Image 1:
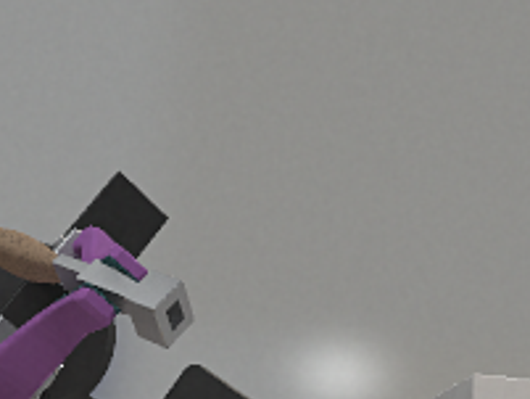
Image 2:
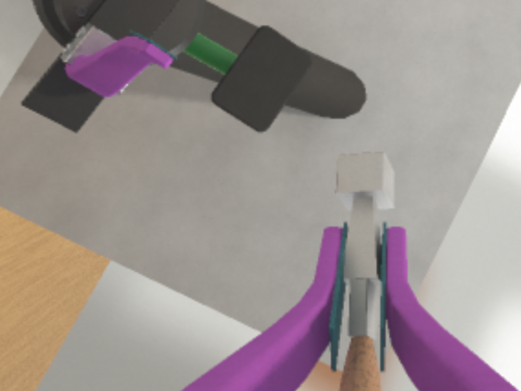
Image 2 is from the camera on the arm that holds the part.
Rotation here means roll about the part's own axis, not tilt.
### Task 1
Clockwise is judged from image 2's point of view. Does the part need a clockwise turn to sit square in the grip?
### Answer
yes
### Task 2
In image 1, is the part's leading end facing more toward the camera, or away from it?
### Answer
toward
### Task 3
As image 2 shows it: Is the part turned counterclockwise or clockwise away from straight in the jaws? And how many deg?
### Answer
counterclockwise, 9.8 deg
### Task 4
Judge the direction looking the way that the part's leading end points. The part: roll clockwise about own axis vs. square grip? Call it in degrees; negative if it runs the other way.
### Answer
-9.8
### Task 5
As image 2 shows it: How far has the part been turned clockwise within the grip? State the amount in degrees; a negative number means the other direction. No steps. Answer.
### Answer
-9.8
